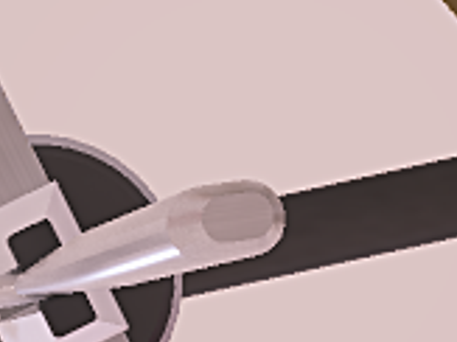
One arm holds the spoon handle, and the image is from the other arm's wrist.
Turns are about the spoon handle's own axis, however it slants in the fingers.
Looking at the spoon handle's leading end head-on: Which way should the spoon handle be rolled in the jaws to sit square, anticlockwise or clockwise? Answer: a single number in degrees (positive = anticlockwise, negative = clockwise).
17.4
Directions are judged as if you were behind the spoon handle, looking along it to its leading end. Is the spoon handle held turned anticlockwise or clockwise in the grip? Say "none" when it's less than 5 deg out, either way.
Anticlockwise
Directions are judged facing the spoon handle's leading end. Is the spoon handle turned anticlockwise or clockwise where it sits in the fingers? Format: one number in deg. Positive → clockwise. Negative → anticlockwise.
17.4
